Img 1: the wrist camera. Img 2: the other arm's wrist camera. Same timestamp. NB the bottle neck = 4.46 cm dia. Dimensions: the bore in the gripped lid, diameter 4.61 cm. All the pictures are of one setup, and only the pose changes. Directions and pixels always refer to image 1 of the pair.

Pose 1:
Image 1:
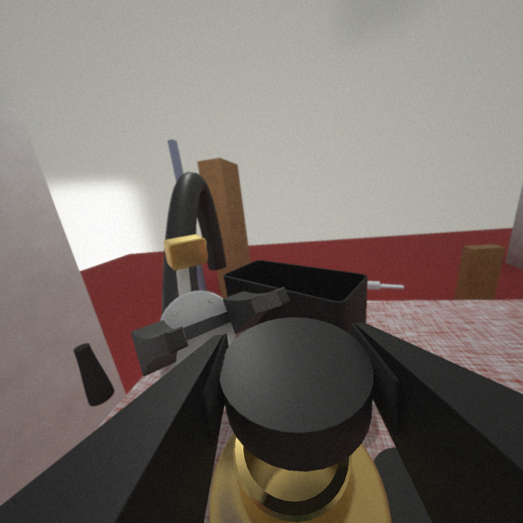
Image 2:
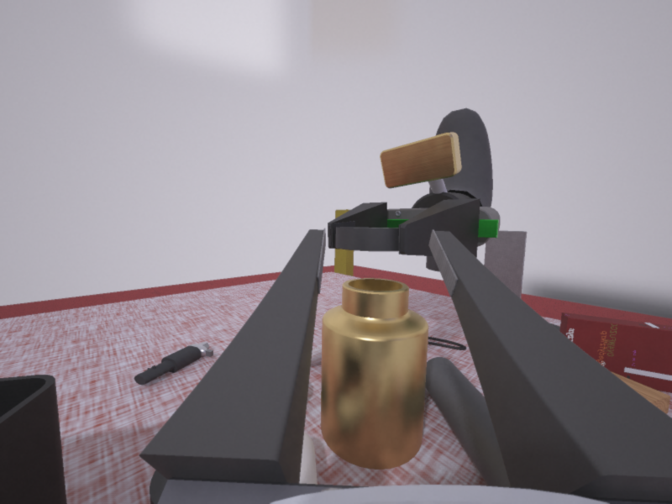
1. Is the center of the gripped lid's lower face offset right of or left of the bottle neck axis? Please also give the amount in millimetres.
Right, 3.6 mm
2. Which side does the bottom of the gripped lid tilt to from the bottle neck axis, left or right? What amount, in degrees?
0 degrees
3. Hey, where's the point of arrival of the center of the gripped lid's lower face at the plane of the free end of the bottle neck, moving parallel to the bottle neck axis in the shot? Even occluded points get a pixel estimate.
x=299, y=437
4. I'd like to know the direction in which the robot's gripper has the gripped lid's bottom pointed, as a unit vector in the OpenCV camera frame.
[0.11, 0.95, 0.29]

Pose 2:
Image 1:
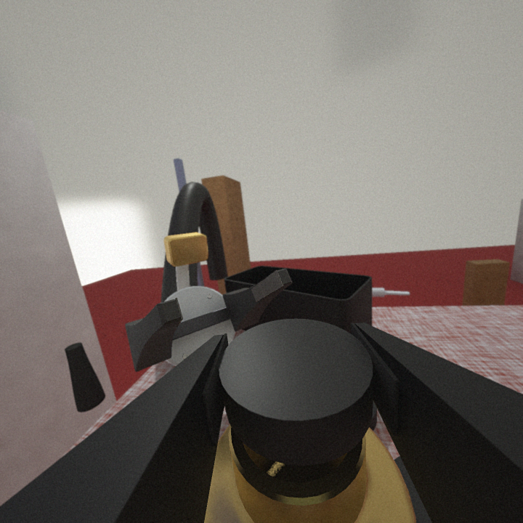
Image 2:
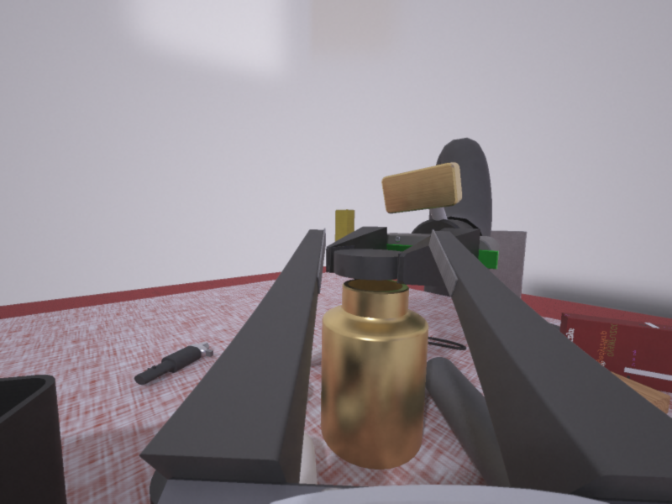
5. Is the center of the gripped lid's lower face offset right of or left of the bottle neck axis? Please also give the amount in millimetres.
Right, 1.4 mm
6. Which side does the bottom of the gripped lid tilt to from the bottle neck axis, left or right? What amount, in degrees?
0 degrees
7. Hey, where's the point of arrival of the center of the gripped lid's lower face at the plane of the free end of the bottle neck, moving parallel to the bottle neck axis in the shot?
x=296, y=407
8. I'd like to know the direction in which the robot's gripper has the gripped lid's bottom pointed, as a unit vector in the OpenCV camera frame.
[0.11, 0.97, 0.21]
